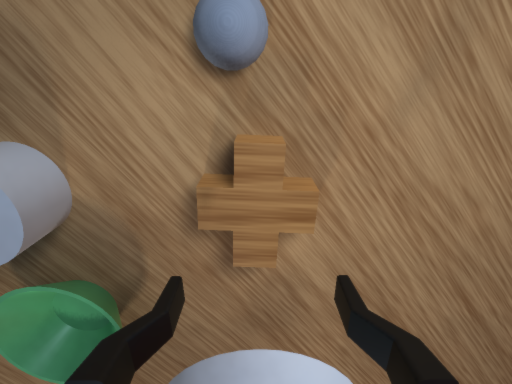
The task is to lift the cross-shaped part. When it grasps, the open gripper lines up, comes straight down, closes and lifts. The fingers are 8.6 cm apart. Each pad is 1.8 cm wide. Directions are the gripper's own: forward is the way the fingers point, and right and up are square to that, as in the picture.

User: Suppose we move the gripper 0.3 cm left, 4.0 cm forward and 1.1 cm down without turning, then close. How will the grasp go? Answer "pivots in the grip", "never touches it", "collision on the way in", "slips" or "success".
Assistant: success

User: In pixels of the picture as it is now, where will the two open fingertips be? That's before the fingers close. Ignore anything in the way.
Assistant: (194, 261) and (314, 261)

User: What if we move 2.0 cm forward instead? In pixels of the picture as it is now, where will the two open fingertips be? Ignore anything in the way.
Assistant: (191, 267) and (326, 266)

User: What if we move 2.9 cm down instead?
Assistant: (189, 326) and (330, 326)

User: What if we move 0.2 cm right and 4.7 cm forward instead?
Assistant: (202, 243) and (320, 242)
